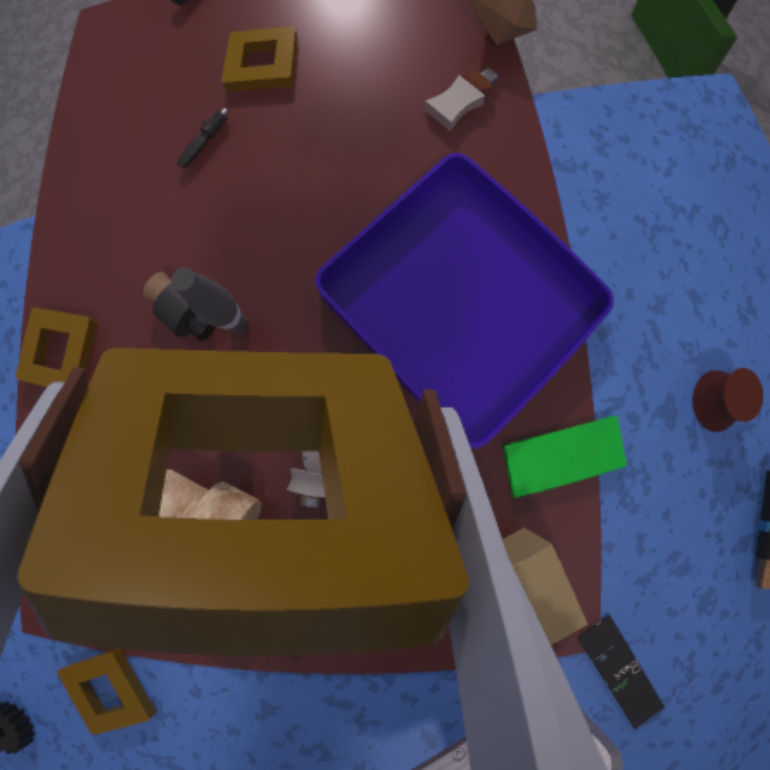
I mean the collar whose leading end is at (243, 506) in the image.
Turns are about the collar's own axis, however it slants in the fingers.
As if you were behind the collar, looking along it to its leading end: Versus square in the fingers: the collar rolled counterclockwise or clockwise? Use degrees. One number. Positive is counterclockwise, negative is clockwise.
5
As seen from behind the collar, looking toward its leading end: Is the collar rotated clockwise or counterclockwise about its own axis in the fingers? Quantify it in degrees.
Counterclockwise, 5°
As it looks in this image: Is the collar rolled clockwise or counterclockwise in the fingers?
Counterclockwise
